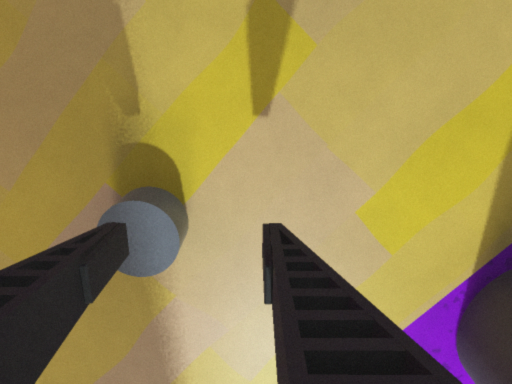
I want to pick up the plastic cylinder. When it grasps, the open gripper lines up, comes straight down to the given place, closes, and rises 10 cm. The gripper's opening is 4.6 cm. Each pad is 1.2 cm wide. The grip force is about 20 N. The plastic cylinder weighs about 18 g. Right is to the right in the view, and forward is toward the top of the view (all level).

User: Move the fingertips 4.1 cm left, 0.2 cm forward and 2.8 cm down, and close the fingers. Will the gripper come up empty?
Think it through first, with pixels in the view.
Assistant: Open fingertips: (55, 206) and (164, 206)
Their height above the table: 1.5 cm
Way in: a finger hits the plastic cylinder at (163, 223).
Answer: Yes.

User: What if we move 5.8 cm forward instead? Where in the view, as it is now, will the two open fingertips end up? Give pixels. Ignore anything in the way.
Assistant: (106, 57) and (263, 58)

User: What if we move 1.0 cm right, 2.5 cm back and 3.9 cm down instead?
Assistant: (184, 251) and (282, 251)

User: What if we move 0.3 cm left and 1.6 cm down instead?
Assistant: (134, 220) and (253, 221)

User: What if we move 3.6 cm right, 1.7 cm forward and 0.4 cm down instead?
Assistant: (233, 188) and (368, 189)

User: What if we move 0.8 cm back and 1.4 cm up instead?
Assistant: (115, 281) and (263, 281)
